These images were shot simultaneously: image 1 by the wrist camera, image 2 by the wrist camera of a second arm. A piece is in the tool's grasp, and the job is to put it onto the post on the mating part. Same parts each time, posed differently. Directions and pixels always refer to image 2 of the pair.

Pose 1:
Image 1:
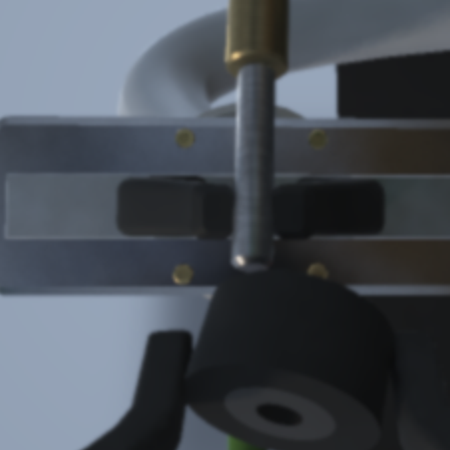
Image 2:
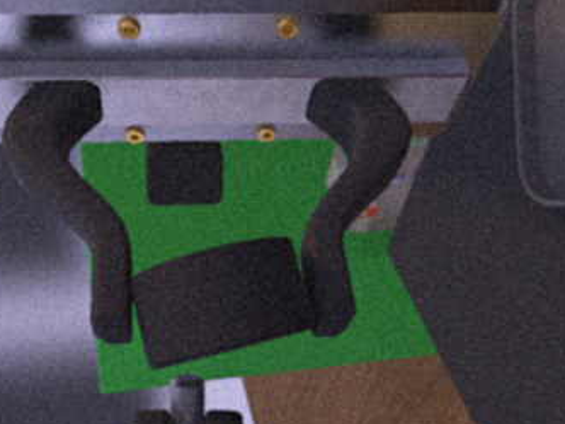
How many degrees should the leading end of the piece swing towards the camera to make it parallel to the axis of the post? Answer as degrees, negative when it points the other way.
-15

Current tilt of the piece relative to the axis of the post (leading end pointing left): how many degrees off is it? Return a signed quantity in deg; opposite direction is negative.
-14

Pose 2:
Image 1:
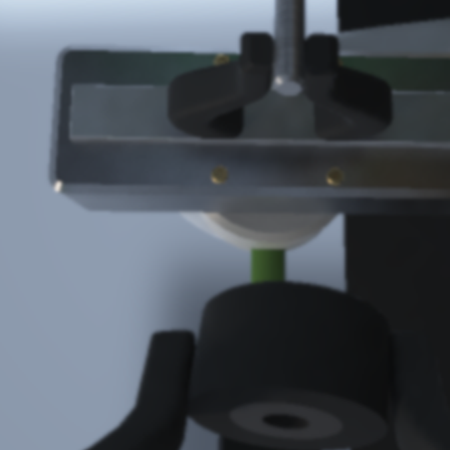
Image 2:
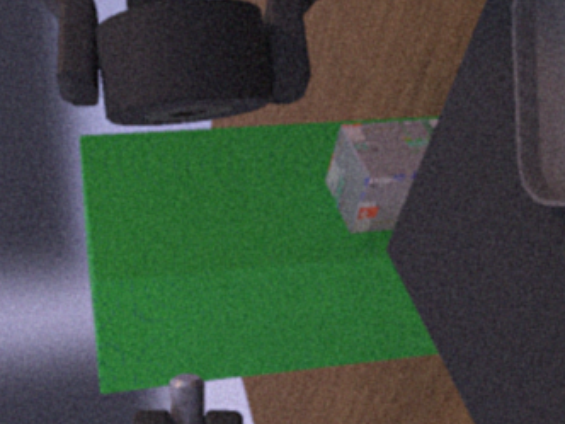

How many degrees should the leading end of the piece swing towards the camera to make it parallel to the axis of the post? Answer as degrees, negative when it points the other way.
-2

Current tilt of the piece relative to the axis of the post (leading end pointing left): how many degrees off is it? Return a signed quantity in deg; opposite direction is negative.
-5

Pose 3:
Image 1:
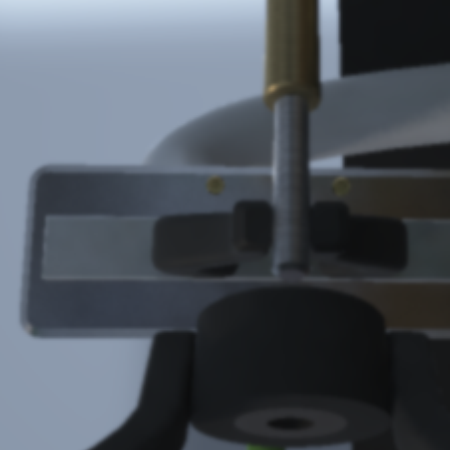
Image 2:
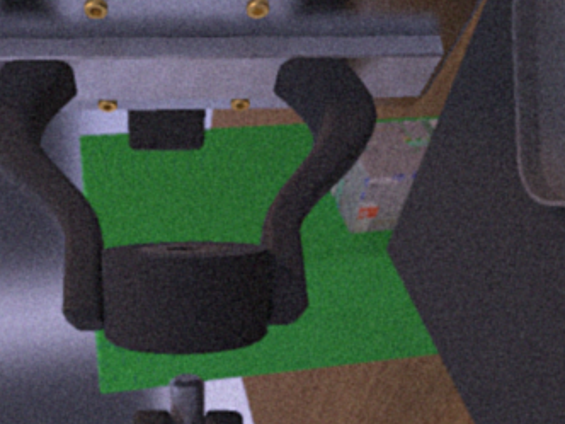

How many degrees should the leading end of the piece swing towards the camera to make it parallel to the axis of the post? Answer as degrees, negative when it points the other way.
0

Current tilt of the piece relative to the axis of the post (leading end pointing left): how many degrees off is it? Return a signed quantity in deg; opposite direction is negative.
0

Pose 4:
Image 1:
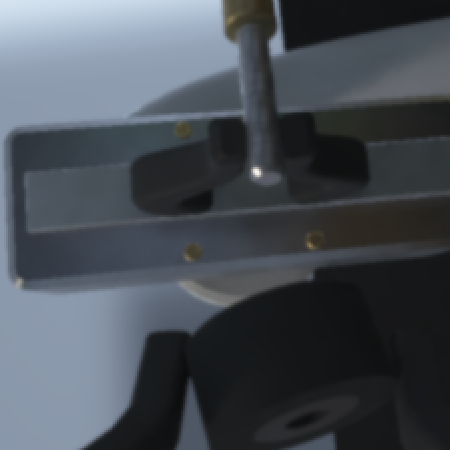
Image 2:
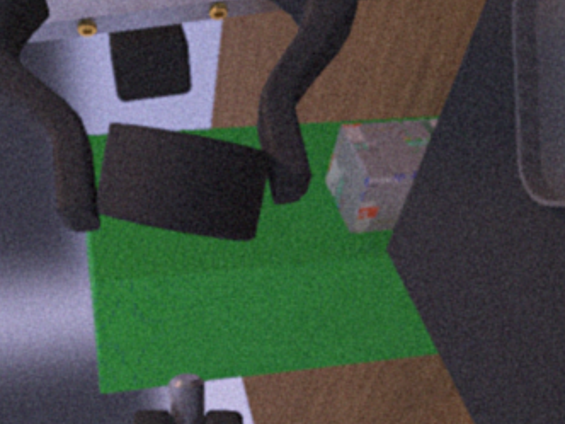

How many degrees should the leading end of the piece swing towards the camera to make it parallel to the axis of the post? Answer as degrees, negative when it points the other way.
0

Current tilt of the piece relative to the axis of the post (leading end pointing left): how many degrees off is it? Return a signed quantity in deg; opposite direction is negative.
12

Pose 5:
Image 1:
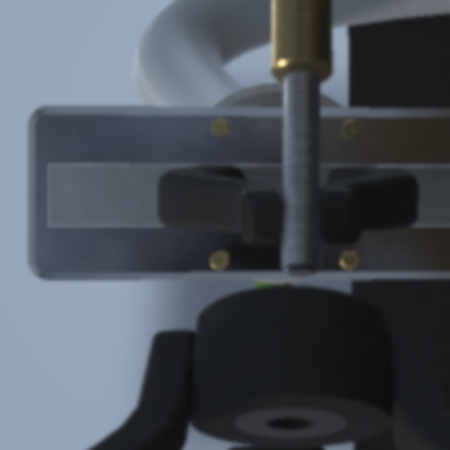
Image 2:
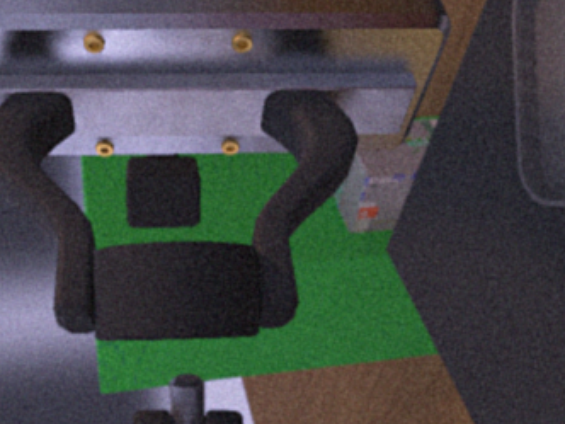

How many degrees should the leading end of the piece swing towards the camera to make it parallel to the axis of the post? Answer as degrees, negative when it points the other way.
-12

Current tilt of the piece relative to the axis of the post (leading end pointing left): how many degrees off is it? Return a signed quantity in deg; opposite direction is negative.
0
